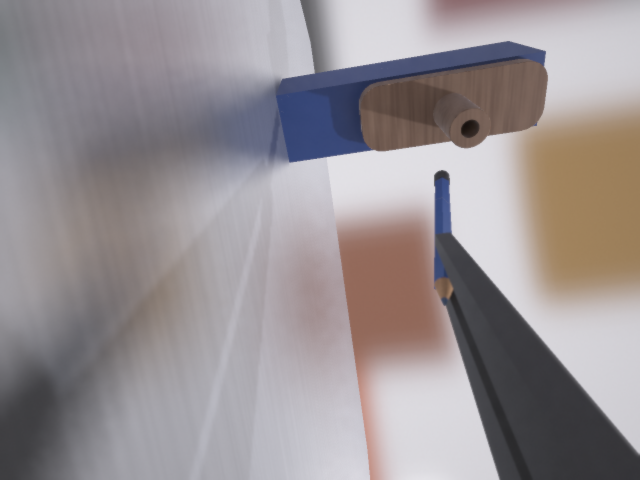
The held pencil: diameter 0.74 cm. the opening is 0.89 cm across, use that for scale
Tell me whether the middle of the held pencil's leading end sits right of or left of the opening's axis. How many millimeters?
Left, 12.3 mm
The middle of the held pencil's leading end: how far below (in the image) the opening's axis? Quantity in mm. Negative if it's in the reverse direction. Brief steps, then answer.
Leading end at [441, 176], opening at [470, 128]
Gap along the axis ≈ 7.8 mm
Pushed straight in, it lands at [437, 169]
Its miss has a component of 41.8 px down in the image
Scale that way ≈ 1.99 px/mm
Offset = 41.8 / 1.99 = 21.0 mm
Answer: 21.0
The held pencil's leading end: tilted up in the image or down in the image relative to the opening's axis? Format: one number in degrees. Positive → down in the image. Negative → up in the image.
-4
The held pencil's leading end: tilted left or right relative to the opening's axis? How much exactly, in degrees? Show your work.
Leading end at [441, 176]
50 mm back along its center line: [442, 233]
If it were straight, that would be at [476, 227]
The difference has a component of 30.5 px left
At about 2.59 px/mm, that's 30.5 / 2.59 = 11.8 mm
Its tail end leans asin(11.8 / 50) = 14° that way, so its leading end points right
Answer: Right, 14°
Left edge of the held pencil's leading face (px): [436, 175]
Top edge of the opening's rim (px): [472, 119]
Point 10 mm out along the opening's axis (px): [477, 135]
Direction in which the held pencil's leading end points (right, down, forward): [0.24, -0.56, 0.80]
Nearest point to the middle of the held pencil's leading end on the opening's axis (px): [475, 133]
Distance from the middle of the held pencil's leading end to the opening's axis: 24.3 mm
